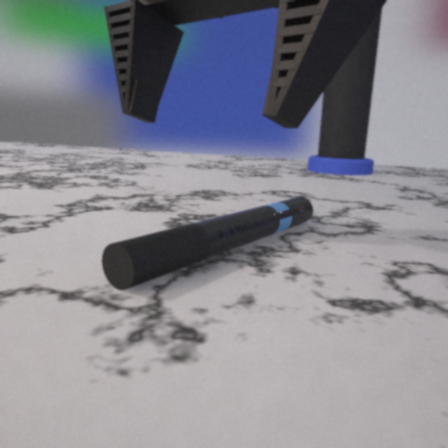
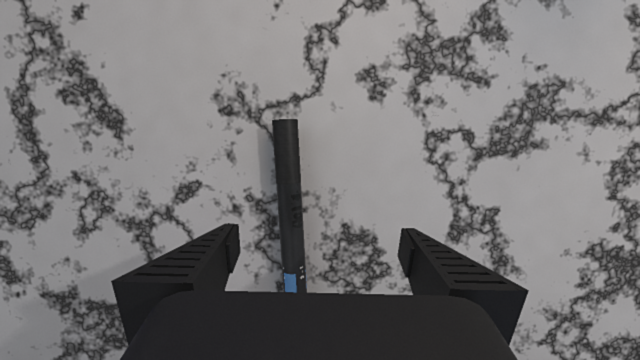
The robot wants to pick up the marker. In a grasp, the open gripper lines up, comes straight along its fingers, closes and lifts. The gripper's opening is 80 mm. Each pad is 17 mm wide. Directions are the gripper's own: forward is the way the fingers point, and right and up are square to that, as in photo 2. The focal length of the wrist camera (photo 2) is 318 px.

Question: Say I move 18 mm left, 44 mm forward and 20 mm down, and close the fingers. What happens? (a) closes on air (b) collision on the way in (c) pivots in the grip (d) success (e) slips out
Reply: d

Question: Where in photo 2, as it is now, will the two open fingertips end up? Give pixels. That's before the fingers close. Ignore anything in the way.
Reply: [229, 226] and [352, 229]
